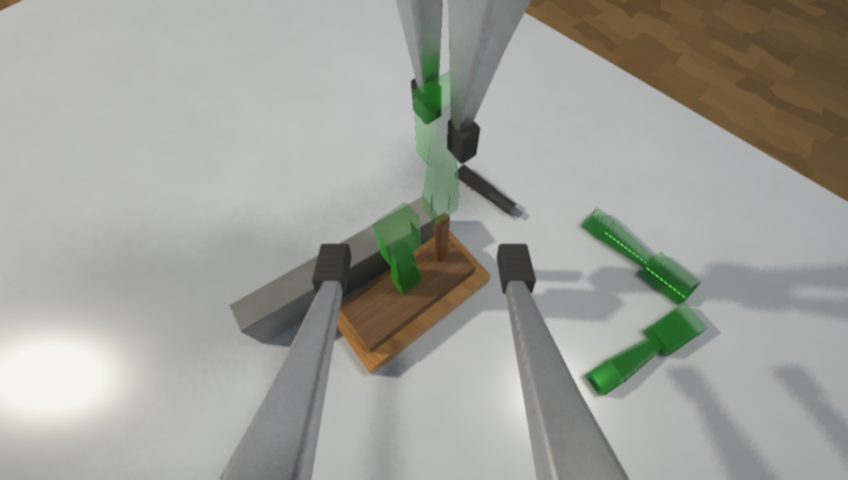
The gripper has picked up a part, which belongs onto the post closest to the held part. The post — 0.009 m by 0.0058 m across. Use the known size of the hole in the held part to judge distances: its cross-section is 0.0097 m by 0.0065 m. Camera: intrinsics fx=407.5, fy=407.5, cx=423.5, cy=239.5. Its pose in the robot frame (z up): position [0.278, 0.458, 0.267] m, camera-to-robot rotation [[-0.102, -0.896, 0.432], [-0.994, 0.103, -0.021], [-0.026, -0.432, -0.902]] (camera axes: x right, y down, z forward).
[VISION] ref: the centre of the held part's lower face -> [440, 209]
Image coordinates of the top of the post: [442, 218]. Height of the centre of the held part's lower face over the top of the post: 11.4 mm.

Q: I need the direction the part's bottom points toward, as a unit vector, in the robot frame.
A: [0.02, 0.01, -1.00]
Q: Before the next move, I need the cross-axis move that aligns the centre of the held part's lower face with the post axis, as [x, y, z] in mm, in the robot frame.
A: [0.7, -1.4, 0.0]
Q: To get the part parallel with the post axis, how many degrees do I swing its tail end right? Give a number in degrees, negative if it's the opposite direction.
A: -0.7
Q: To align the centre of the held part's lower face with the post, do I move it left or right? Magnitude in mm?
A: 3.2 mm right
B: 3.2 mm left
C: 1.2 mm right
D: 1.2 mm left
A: C
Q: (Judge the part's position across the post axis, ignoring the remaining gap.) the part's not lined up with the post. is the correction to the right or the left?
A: to the right
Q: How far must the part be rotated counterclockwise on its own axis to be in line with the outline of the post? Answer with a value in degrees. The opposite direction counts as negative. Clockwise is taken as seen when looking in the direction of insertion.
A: 2.5
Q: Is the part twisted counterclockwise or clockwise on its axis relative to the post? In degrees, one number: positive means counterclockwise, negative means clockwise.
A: -2.5
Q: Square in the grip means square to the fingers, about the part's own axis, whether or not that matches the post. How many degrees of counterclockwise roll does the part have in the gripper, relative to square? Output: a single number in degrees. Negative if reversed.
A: 0.0
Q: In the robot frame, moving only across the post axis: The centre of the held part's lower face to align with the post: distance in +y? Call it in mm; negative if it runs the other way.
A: -1.4
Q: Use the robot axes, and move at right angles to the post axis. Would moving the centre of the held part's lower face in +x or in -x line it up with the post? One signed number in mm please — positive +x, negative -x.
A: 0.7
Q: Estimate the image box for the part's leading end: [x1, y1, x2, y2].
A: [421, 194, 458, 225]
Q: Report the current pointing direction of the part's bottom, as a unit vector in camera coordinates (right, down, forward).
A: [0.01, 0.42, 0.91]
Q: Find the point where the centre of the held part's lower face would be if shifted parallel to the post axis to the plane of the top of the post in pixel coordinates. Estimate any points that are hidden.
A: [439, 220]
